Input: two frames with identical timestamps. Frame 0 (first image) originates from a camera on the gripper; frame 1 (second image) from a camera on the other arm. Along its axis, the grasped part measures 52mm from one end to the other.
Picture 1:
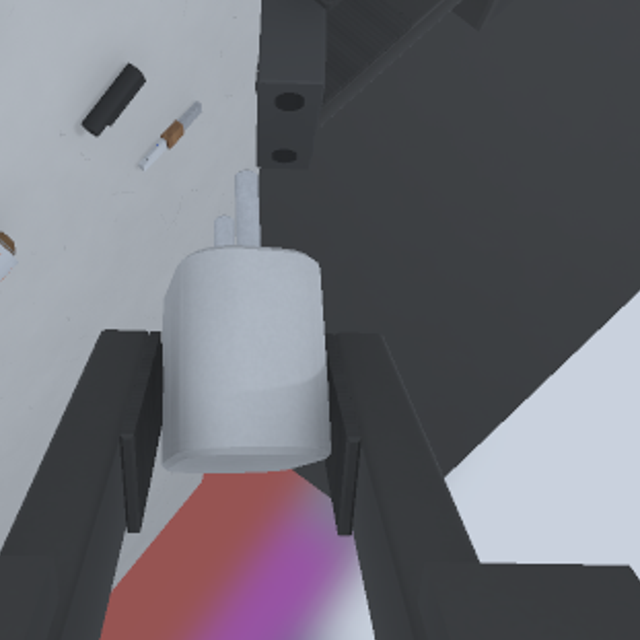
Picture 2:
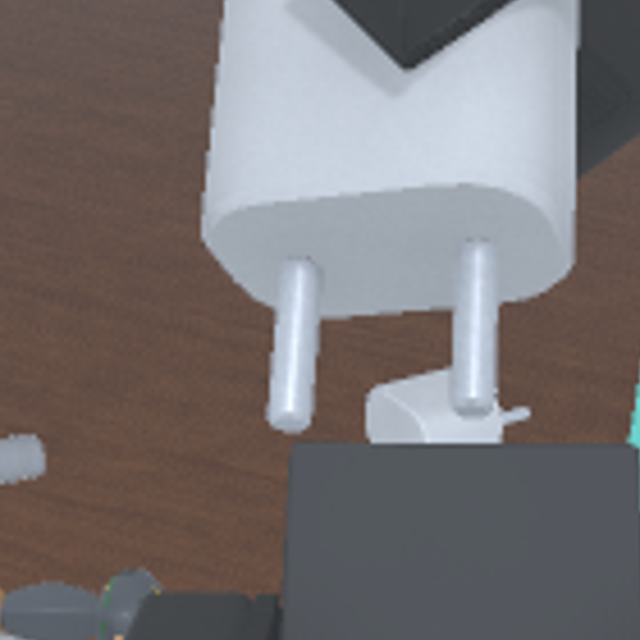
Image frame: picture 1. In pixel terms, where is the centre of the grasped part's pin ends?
(234, 198)

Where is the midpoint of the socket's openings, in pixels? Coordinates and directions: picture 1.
(286, 131)

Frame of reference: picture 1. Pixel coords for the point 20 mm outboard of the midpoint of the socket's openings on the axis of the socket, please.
(283, 227)

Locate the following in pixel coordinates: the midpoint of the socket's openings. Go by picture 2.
(465, 470)

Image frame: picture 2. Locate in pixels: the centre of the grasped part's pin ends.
(379, 419)

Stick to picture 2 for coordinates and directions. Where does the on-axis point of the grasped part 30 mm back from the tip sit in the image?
(394, 157)

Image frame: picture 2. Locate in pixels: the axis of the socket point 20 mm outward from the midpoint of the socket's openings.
(466, 281)

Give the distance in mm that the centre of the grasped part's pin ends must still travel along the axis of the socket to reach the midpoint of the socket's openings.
10.3 mm

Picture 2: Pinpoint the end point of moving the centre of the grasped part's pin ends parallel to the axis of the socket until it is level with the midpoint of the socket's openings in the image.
(376, 513)

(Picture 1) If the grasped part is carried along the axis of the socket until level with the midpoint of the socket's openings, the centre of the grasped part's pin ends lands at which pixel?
(237, 152)

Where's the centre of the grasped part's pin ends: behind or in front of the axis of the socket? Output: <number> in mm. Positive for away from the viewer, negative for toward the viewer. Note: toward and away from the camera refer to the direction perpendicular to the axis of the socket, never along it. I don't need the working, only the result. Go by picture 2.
+10.0

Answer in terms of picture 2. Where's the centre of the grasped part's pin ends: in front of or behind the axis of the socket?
behind

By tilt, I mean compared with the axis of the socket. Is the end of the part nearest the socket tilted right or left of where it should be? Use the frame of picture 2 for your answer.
left

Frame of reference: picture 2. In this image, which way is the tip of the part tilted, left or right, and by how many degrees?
Left, 2 degrees

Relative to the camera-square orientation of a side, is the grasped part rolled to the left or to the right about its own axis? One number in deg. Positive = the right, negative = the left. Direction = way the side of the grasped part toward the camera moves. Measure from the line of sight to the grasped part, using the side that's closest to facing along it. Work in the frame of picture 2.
-19

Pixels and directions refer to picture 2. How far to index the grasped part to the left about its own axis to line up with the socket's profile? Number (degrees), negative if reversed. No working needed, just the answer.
-15

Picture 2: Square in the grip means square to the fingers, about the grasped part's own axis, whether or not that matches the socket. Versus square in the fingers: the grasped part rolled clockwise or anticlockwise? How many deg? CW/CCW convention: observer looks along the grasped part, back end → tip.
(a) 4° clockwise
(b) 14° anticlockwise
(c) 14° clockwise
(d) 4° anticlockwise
c

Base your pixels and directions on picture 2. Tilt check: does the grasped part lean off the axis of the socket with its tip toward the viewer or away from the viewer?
away

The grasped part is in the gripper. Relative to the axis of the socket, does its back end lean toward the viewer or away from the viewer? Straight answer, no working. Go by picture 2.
toward

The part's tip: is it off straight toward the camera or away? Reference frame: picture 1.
Away, by 2°.

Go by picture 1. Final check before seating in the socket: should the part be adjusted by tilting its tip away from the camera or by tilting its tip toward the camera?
It should be adjusted by tilting its tip 2° toward the camera.
